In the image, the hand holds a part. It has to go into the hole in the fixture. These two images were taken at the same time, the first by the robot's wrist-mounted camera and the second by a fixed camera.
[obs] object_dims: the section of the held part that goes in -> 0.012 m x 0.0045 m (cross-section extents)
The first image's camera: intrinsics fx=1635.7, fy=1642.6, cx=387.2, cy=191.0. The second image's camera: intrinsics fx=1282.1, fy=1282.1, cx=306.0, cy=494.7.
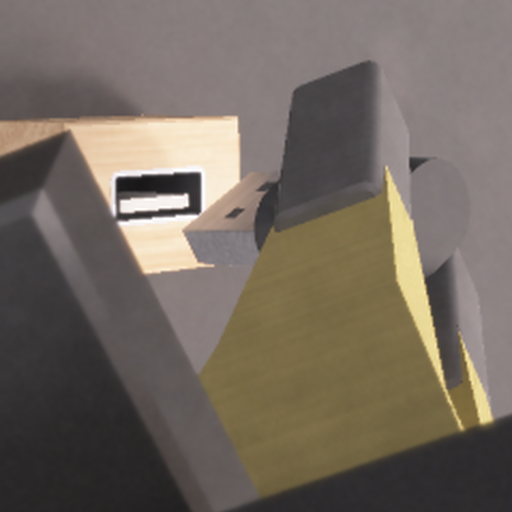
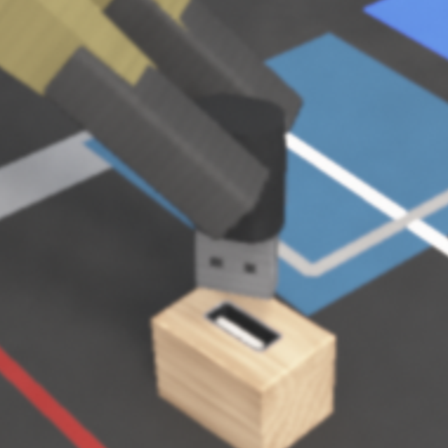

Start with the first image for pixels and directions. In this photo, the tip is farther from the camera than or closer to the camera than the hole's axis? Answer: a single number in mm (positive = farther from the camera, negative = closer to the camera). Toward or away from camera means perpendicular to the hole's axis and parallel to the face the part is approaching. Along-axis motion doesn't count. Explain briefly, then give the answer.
The first image: tip at [224, 217], hole at [159, 195]
The second image: tip at [237, 286], hole at [242, 326]
Let g be the gap along the axis, d the offset away from the first image's camera, and s the offset downward in the first image
s ≈ 1.9 mm
In the first image it looks 7.2 mm out along the axis: 0.63 g + 0.78 d - 0.01 s = 7.2
In the second image it looks 6.1 mm out along the axis: 0.75 g - 0.52 d - 0.41 s = 6.1
Solving: g = 10.0 mm, d = 1.2 mm
=> 1.2
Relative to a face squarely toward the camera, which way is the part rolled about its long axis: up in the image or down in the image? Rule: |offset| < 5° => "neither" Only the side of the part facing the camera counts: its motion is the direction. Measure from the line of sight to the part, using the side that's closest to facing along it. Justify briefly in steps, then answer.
Across its tip, its midline runs from [216, 199] to [232, 234]
Square to the camera, that would run from [224, 196] to [224, 237]
So it's rolled about 33° down in the image
=> Down
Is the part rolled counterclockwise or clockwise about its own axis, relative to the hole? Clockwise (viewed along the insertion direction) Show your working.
Across its tip, its midline runs from [216, 199] to [232, 234]
Matched to the hole, that would run from [223, 196] to [225, 237]
So it's rolled about 29° counterclockwise
=> Counterclockwise
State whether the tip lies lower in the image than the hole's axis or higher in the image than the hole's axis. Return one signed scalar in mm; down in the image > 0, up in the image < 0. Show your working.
Tip at [224, 217], hole at [159, 195]
Gap along the axis ≈ 10.0 mm
Pushed straight in, it lands at [166, 212]
Its miss has a component of 16.6 px down in the image
Scale that way ≈ 8.84 px/mm
Offset = 16.6 / 8.84 = 1.9 mm
=> 1.9
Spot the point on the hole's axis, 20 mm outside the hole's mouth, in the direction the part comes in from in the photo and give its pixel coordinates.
[279, 203]
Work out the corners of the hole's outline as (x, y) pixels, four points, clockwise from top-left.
[114, 176], [201, 170], [202, 214], [115, 222]
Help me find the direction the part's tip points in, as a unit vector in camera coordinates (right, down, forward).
[-0.72, 0.00, 0.69]
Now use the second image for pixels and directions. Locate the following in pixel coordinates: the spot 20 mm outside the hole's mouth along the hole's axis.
[240, 226]
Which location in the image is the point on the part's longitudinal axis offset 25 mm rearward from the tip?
[237, 145]
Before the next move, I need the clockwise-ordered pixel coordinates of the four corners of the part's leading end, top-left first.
[204, 271], [278, 284], [270, 302], [195, 288]
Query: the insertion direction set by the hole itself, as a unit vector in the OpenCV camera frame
[-0.02, 0.66, 0.75]
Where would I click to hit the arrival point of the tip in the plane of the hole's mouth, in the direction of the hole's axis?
[238, 335]
